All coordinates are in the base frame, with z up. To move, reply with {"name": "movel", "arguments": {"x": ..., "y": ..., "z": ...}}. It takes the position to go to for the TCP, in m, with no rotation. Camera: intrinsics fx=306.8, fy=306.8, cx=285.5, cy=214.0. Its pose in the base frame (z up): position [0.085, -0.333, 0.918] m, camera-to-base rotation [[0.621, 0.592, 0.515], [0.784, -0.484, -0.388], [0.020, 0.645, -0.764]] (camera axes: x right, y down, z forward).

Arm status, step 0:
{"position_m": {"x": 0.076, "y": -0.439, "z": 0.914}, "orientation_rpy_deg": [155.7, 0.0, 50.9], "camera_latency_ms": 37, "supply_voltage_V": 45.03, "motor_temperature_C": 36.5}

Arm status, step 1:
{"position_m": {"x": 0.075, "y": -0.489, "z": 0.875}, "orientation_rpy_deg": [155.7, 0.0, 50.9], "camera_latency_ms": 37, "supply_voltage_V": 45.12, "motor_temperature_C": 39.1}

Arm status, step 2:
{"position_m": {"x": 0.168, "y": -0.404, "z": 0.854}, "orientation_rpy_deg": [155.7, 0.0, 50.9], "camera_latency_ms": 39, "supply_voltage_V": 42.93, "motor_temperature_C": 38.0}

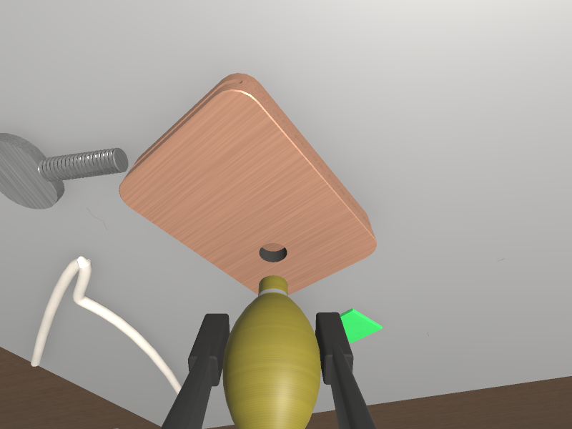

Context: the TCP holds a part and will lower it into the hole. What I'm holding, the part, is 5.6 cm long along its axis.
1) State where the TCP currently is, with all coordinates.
{"x": 0.168, "y": -0.404, "z": 0.854}
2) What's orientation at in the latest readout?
[155.7, 0.0, 50.9]
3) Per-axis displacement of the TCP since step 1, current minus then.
{"x": 0.093, "y": 0.085, "z": -0.021}
